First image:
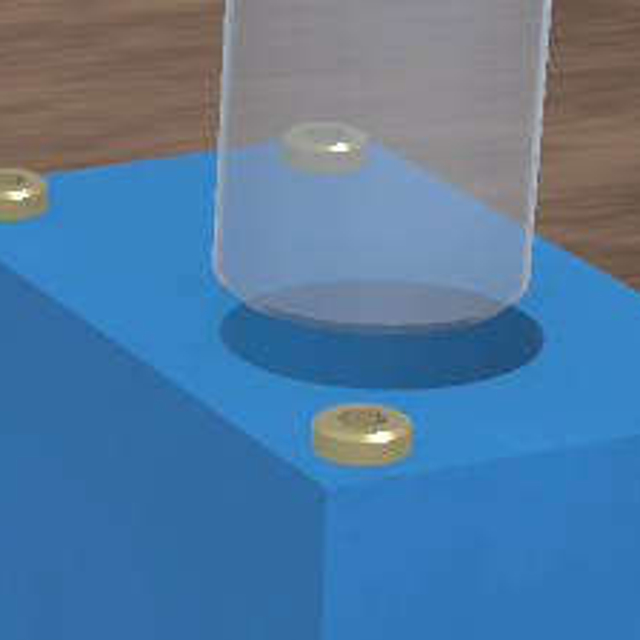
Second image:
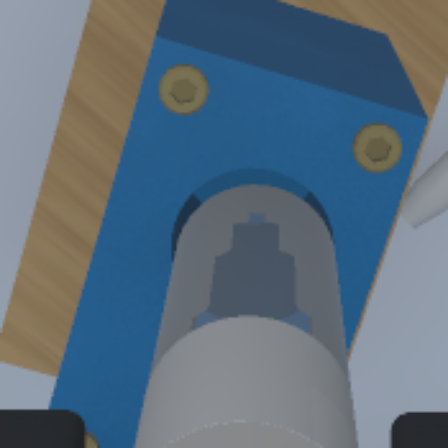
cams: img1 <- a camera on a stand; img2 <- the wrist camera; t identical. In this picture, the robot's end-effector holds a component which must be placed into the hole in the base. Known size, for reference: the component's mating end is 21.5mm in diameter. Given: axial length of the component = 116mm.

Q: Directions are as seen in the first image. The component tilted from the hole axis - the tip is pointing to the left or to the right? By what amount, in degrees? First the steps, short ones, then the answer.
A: Tip at (369, 286)
10 mm back along its center line: (378, 144)
If it were straight, that would be at (375, 144)
The difference has a component of 3.4 px to the right
At about 14.92 px/mm, that's 3.4 / 14.92 = 0.2 mm
Its rear end leans asin(0.2 / 10) = 1° that way, so its tip points to the left
Final answer: left, 1°
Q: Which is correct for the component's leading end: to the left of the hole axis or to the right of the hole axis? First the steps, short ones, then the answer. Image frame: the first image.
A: Tip at (369, 286), hole at (381, 333)
Gap along the axis ≈ 3.3 mm
Pushed straight in, it lands at (367, 331)
Its miss has a component of 13.5 px to the left
Scale that way ≈ 14.68 px/mm
Offset = 13.5 / 14.68 = 0.9 mm
Final answer: left
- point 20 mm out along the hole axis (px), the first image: (393, 49)
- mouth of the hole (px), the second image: (252, 247)
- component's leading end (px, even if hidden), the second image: (255, 261)
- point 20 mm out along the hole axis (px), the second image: (253, 292)
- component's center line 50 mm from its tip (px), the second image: (249, 391)
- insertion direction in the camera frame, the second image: [0.00, -0.33, 0.94]
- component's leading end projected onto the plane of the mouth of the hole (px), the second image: (255, 254)
